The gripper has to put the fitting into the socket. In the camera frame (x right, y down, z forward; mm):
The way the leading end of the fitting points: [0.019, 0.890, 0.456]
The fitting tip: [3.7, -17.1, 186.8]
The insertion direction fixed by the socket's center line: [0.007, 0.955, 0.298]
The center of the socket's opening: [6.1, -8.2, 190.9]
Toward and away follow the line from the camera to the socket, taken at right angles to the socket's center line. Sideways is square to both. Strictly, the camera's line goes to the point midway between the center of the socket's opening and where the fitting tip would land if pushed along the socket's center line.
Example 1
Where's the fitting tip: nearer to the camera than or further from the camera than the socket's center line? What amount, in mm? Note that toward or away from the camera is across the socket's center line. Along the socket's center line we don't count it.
nearer, 1.2 mm
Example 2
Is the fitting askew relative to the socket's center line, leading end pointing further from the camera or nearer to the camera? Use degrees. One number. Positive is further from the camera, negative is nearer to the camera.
+9.8
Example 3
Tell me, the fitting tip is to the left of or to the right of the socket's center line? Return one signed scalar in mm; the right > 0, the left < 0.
-2.3
